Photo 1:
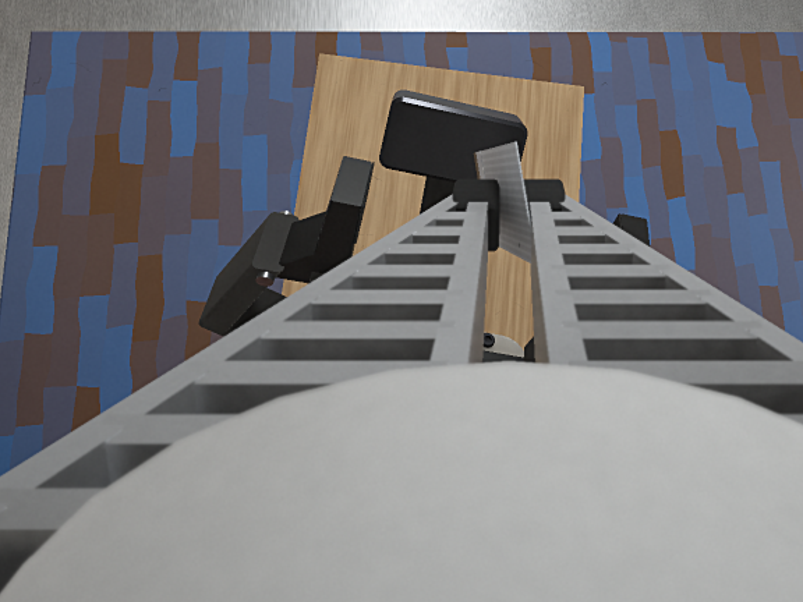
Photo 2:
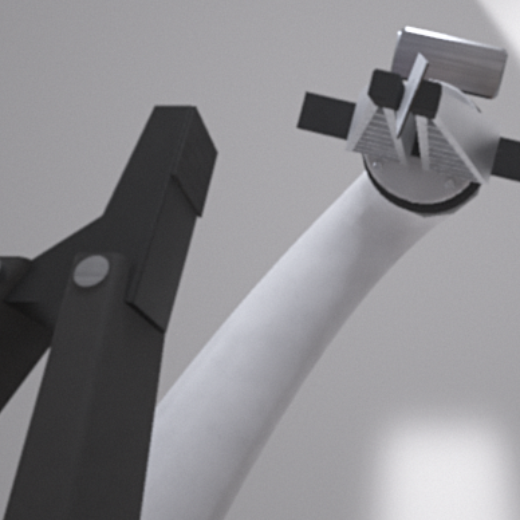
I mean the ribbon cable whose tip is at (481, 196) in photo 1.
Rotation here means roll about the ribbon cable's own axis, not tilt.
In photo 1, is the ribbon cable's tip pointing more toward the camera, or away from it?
Away
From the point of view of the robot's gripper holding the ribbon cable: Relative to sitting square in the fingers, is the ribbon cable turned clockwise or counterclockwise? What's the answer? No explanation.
Counterclockwise
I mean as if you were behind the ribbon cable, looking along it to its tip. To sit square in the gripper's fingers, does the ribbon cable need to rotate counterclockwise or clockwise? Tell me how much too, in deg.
10 degrees clockwise
